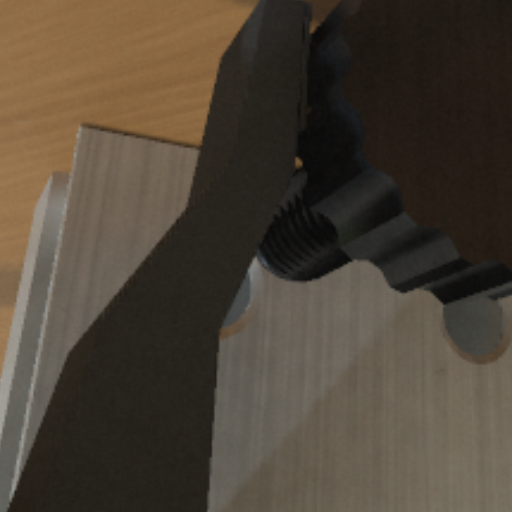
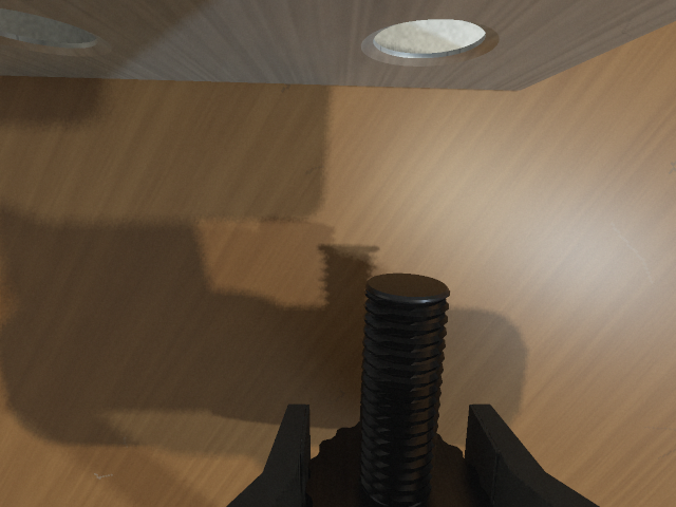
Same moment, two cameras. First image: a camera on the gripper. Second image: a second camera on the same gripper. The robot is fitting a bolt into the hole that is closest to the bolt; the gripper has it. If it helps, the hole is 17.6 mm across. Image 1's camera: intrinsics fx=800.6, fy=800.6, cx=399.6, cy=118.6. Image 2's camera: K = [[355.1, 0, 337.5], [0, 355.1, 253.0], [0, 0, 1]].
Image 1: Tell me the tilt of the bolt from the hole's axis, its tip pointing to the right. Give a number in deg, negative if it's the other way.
1
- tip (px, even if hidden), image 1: (294, 234)
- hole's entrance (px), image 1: (212, 284)
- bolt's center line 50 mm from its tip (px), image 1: (469, 119)
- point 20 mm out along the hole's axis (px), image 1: (247, 261)
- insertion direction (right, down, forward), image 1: [-0.50, 0.37, 0.78]
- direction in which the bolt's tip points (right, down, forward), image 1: [-0.49, 0.37, 0.79]
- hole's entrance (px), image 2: (427, 47)
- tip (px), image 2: (406, 283)
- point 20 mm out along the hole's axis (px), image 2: (417, 173)
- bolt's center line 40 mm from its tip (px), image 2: (395, 464)
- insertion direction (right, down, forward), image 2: [0.03, -0.97, -0.22]
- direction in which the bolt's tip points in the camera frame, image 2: [0.02, -0.98, -0.22]
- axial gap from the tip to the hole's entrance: 40 mm
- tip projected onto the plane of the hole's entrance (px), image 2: (424, 46)
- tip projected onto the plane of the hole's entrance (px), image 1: (214, 286)
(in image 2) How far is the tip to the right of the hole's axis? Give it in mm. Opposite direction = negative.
0
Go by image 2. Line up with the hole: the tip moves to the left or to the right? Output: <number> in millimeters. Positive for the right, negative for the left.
0
